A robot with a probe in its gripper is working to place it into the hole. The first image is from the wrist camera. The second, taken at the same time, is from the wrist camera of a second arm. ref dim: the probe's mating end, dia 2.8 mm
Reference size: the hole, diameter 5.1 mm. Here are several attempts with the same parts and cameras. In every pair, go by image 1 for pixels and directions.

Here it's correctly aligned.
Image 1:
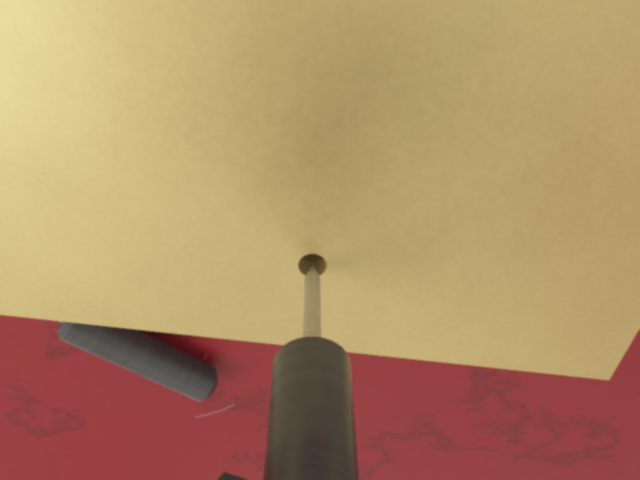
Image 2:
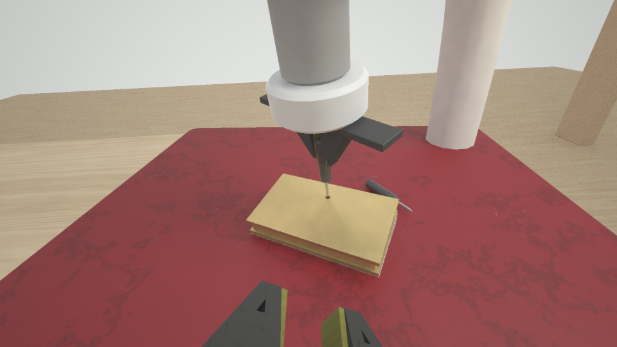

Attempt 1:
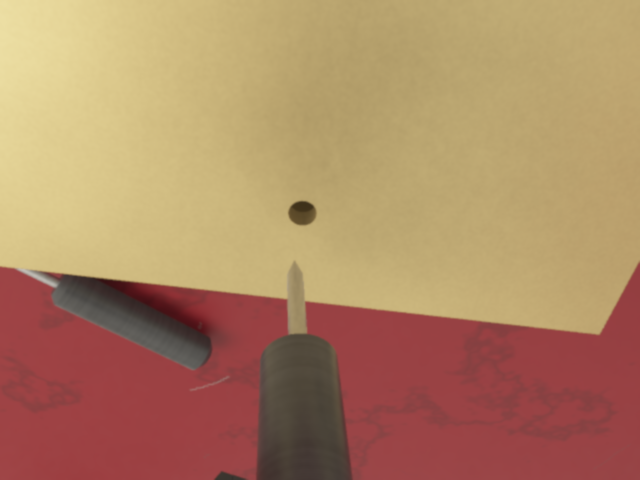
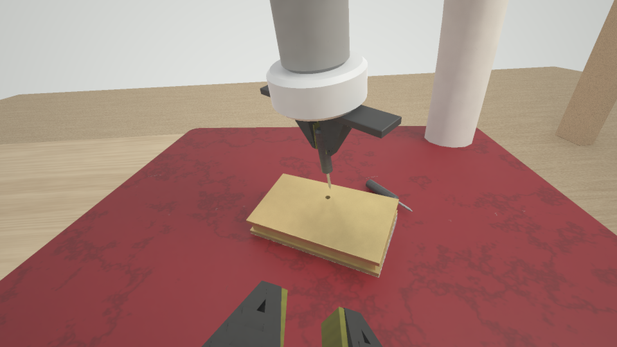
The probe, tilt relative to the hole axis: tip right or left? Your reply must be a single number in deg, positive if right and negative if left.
-3.3
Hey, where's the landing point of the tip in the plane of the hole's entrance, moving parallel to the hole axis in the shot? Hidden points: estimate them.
(295, 244)
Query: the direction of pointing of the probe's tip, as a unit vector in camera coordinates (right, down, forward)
[-0.05, -0.55, 0.84]

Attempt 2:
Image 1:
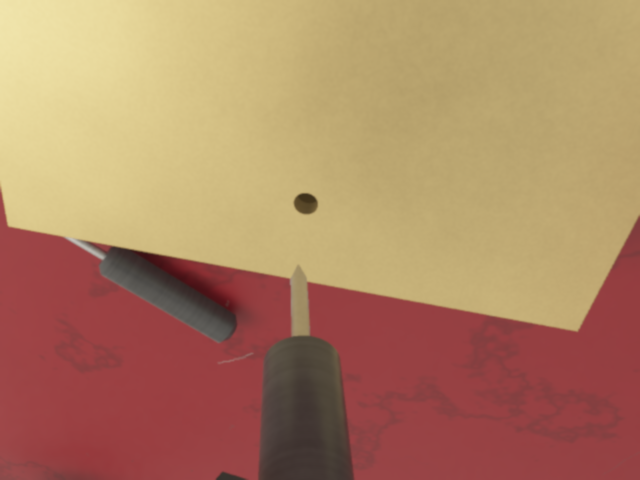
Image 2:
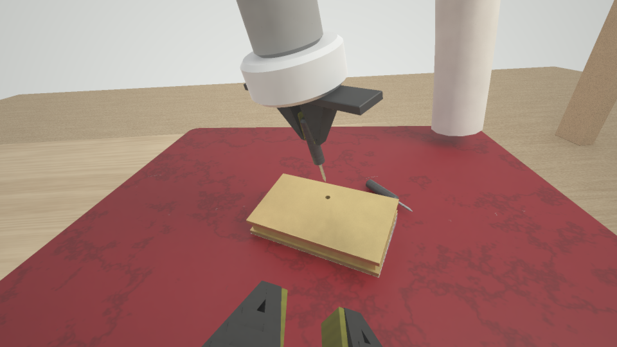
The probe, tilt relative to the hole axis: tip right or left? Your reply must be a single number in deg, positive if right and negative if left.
-8.8
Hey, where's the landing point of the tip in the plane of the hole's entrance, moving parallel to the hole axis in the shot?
(311, 210)
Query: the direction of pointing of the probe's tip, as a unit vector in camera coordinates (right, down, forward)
[-0.04, -0.53, 0.85]
